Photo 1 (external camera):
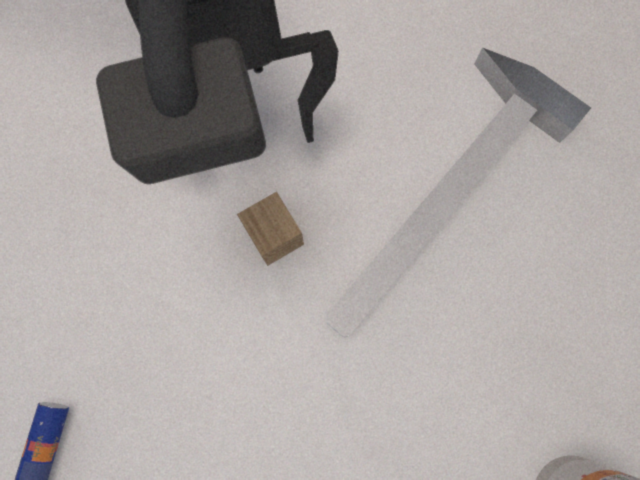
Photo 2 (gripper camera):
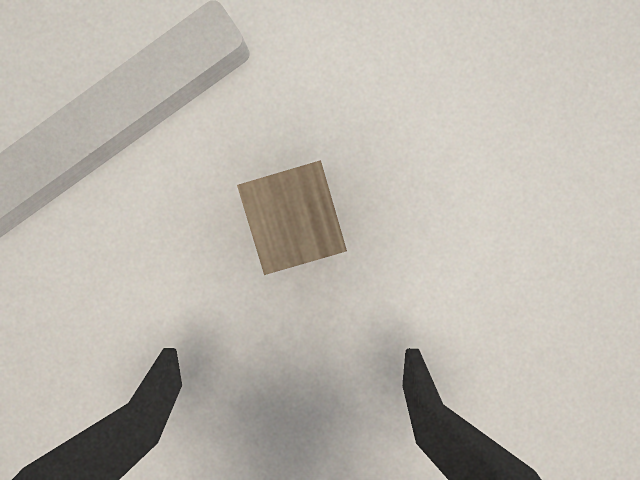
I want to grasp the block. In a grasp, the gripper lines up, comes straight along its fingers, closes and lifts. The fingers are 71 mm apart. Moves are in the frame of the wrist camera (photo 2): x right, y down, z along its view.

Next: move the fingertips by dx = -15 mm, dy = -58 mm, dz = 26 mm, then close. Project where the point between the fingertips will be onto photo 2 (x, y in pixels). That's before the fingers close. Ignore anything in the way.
[255, 192]

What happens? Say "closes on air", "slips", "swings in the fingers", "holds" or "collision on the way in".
holds
